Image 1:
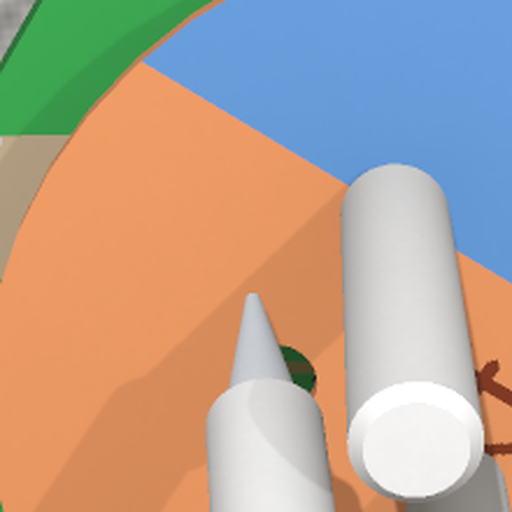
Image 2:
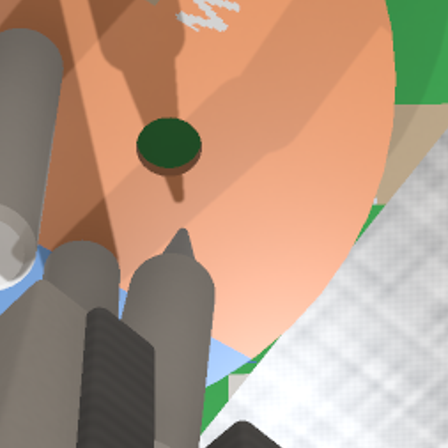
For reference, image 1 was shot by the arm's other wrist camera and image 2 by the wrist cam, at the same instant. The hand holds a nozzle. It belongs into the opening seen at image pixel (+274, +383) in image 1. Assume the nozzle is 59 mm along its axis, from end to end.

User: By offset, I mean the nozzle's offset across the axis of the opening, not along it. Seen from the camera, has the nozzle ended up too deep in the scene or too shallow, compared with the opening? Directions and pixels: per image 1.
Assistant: Too shallow

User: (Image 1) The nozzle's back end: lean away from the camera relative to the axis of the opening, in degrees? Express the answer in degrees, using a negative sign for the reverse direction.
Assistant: 8
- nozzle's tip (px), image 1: [252, 299]
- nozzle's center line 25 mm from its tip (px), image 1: [269, 481]
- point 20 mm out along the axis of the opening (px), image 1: [269, 496]
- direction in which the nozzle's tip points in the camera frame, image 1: [-0.10, -0.61, 0.79]
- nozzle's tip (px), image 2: [182, 233]
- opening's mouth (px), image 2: [169, 147]
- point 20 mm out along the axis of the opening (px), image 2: [169, 232]
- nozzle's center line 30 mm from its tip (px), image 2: [163, 341]
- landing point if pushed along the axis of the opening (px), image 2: [182, 220]
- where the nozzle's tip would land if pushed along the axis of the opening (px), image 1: [253, 284]

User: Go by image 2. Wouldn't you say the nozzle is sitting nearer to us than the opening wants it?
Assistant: No

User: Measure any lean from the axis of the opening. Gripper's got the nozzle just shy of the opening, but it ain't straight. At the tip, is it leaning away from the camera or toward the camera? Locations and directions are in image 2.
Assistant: Away

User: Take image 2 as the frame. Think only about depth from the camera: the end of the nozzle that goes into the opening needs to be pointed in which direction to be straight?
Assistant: Toward the camera
